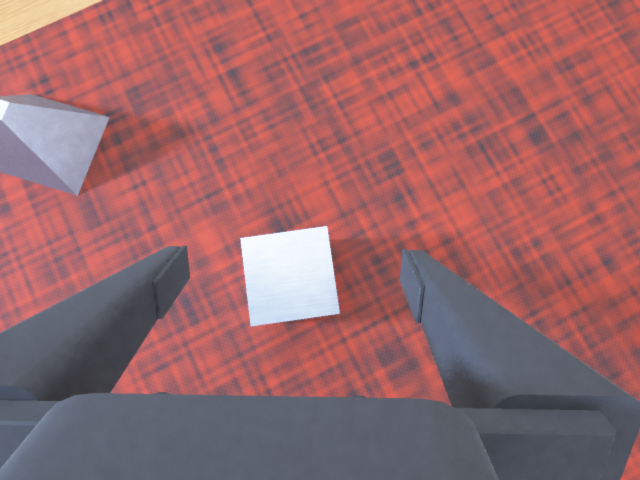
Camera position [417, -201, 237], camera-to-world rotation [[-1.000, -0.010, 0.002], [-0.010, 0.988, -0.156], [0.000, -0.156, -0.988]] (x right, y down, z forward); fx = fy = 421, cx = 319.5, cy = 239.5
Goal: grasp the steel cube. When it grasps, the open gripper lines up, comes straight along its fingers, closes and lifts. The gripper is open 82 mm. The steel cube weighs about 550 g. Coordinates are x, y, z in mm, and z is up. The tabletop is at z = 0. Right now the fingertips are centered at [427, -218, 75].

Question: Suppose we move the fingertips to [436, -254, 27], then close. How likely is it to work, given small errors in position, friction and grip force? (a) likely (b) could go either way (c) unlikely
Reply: c
